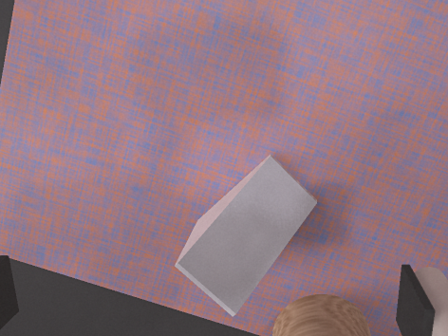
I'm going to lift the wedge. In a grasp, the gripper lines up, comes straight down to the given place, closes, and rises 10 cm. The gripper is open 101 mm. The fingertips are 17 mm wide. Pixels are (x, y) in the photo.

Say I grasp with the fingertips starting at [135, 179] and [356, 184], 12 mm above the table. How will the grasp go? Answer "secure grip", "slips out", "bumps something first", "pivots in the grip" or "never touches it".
slips out
